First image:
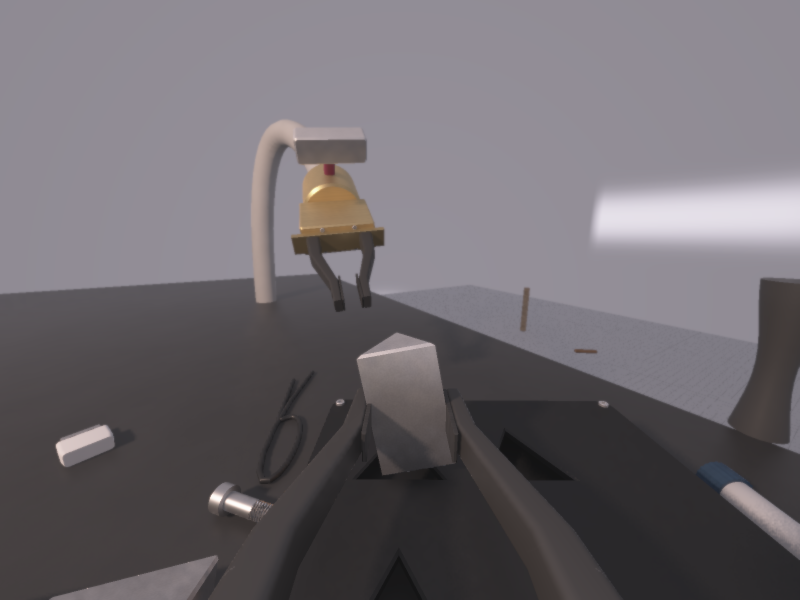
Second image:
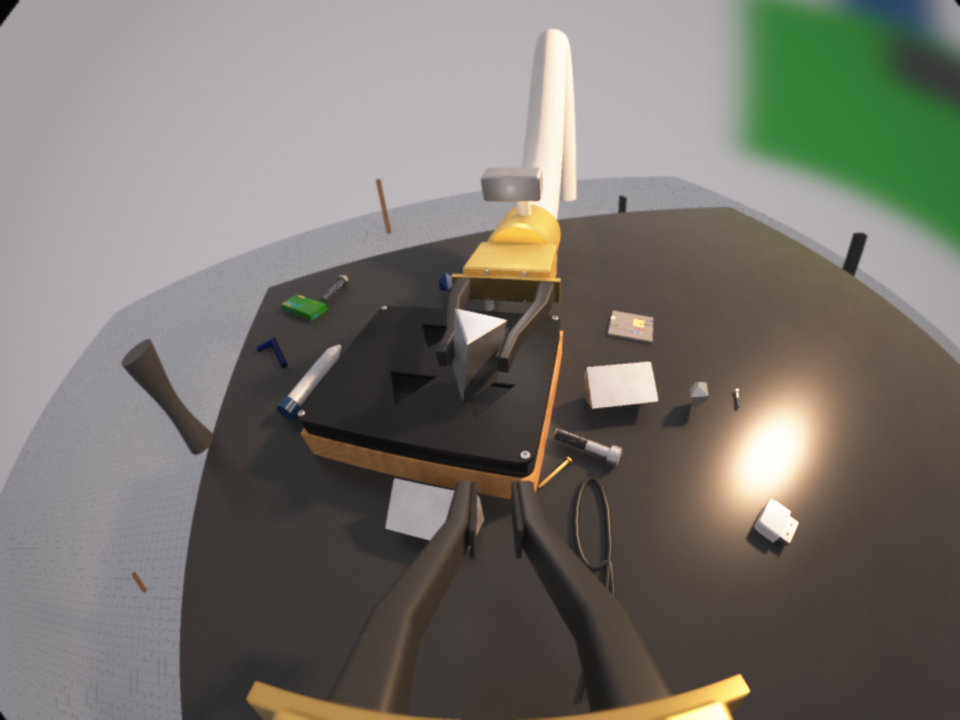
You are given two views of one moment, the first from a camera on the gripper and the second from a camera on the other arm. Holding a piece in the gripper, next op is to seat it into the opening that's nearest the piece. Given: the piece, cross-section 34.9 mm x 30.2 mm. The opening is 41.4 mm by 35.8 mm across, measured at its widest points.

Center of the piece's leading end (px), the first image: (418, 456)
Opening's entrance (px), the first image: (399, 458)
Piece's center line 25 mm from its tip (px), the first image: (409, 410)
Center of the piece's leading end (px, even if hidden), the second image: (471, 385)
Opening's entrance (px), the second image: (482, 393)
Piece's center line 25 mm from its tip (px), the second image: (473, 361)
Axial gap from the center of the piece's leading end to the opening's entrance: 4 mm
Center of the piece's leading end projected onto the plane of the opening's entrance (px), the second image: (471, 388)
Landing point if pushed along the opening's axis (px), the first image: (418, 463)
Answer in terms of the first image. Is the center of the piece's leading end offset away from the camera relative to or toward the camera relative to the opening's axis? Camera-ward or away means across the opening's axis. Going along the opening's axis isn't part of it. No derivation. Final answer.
Toward
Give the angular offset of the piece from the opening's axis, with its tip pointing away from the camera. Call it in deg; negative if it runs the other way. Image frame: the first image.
-3
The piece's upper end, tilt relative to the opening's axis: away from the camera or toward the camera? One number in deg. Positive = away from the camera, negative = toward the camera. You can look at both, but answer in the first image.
3
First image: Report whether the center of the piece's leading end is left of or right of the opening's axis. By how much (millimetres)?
Right, 9 mm
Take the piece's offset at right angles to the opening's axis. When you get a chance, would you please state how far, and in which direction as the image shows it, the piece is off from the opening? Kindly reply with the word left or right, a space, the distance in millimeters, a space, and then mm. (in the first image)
right 9 mm
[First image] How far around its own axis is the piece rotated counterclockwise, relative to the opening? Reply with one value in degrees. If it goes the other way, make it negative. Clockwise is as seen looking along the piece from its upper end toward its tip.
0
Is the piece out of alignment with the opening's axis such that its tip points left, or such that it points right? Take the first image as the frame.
Right
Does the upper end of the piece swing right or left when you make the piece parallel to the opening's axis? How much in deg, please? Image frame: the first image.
Right, 11°
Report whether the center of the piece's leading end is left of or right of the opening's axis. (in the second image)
Left
